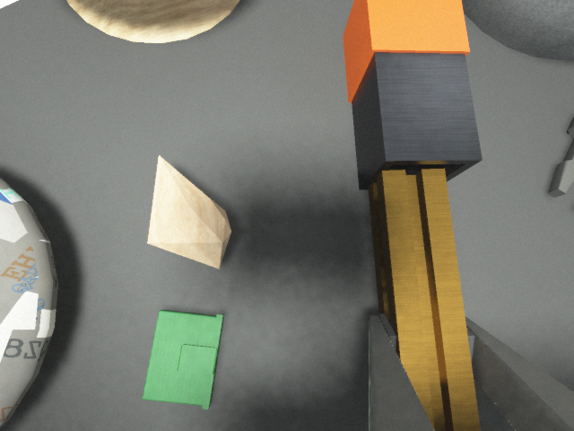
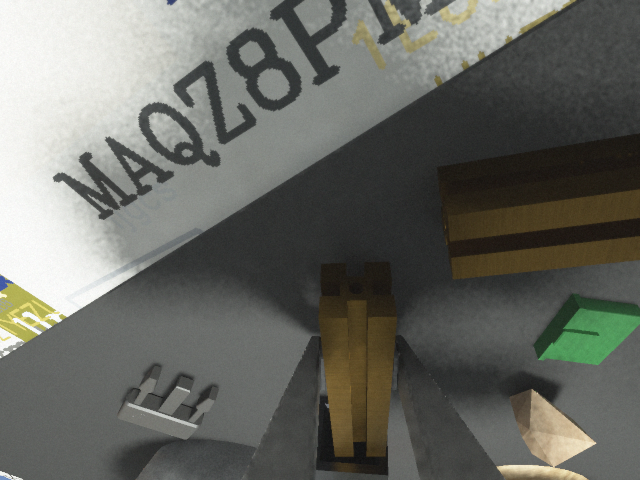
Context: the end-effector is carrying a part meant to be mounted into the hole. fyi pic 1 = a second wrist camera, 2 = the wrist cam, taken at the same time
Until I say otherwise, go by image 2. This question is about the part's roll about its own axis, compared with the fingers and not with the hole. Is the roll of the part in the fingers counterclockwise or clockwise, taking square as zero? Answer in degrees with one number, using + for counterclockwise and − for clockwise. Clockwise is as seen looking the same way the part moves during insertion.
-1

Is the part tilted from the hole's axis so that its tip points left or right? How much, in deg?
0 degrees

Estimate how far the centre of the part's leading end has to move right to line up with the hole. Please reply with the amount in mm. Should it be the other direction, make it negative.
-3.6
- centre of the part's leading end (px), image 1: (403, 179)
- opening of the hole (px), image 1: (414, 176)
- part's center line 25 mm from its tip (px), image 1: (411, 252)
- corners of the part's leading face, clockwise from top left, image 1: (382, 170), (444, 168), (421, 186), (368, 188)
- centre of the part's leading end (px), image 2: (359, 430)
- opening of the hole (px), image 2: (350, 432)
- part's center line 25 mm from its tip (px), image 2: (358, 401)
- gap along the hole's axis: 0.7 mm
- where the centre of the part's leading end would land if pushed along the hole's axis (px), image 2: (359, 431)
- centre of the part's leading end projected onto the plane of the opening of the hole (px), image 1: (403, 177)

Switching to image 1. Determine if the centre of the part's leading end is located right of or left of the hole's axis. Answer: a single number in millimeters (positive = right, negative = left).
-3.5

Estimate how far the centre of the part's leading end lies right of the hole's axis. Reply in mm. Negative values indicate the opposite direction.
-3.5
